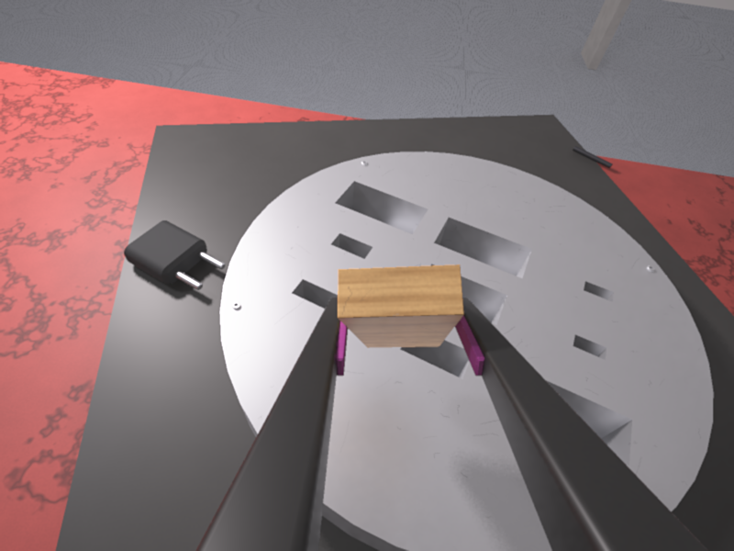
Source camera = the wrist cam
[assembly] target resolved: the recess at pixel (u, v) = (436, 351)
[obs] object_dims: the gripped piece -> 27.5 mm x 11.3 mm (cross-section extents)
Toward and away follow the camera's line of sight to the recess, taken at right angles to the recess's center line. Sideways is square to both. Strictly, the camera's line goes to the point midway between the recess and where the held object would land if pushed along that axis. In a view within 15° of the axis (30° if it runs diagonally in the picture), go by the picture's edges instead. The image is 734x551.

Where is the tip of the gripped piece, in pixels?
(402, 332)
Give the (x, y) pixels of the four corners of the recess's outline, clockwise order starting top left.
(412, 325), (472, 352), (462, 379), (400, 349)
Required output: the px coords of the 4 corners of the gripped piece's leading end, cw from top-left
(367, 319), (437, 317), (439, 346), (367, 347)
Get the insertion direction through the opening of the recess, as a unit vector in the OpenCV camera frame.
[-0.08, 0.63, 0.78]
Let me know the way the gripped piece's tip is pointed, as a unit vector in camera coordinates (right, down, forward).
[0.10, 0.26, 0.96]
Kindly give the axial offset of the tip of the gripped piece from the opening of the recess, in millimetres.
38.2
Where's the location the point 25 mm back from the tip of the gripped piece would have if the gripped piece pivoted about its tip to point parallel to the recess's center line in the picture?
(413, 293)
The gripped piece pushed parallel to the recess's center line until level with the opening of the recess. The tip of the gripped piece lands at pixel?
(390, 375)
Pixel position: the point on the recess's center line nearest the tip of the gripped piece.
(456, 305)
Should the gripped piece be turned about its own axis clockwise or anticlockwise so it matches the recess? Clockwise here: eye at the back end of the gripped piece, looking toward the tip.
clockwise
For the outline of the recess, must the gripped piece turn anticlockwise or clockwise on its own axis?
clockwise
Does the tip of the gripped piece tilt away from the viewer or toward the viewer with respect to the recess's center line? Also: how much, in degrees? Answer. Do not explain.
26° away
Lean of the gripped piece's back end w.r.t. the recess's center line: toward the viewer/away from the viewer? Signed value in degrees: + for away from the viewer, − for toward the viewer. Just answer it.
-26
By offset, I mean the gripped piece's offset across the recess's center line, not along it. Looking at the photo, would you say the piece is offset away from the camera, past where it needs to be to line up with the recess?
No
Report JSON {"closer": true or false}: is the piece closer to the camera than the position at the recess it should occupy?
{"closer": true}
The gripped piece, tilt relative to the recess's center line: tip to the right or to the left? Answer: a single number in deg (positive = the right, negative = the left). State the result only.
0
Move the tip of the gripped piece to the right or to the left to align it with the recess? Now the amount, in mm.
16.3 mm right
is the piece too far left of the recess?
yes
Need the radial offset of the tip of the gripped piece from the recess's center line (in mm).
27.1
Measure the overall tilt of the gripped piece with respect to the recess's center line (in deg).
26
